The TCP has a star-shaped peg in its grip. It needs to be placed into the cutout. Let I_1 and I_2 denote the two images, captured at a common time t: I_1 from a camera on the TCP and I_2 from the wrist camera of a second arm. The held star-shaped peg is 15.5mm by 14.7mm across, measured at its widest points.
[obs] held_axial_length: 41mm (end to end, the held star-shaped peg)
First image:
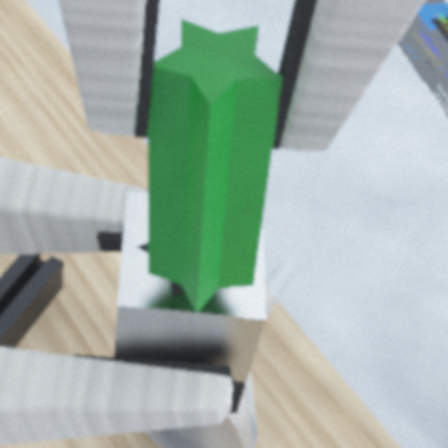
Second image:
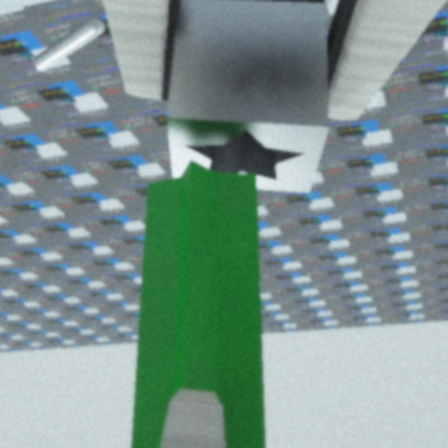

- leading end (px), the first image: [201, 266]
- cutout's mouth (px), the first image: [193, 251]
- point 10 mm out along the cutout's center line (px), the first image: [199, 213]
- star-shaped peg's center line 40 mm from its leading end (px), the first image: [215, 61]
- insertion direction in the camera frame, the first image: [-0.03, 0.69, 0.72]
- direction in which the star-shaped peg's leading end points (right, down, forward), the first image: [0.03, 0.74, 0.68]
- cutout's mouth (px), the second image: [243, 158]
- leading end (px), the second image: [205, 186]
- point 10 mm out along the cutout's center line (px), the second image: [241, 226]
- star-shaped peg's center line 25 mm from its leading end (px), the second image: [203, 376]
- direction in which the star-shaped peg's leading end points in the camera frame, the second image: [0.05, -0.80, 0.59]
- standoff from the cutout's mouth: 4.3 mm
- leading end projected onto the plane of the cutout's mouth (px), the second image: [207, 158]
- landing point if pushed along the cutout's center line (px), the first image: [198, 281]

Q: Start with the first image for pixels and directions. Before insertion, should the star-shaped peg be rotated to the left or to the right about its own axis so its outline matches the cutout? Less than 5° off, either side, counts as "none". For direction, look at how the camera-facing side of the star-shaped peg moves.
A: left

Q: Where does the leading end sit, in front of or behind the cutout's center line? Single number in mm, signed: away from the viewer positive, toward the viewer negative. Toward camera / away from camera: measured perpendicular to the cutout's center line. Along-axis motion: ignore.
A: -5.0

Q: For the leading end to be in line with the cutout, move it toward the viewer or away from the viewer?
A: away

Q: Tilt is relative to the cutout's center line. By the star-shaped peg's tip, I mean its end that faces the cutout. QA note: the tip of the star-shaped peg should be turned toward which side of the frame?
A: Left

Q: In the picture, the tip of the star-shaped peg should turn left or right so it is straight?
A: left

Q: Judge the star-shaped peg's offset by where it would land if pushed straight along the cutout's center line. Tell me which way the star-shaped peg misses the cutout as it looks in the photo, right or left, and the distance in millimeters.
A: Right, 1.6 millimeters

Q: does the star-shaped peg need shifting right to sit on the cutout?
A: no

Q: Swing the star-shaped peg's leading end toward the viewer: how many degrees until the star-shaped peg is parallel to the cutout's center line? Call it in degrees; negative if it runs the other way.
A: -2.7

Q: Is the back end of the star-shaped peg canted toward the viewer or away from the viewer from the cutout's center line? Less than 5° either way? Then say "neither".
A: neither

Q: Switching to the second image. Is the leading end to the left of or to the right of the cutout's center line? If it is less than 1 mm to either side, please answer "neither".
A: left

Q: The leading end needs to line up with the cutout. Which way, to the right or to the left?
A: right
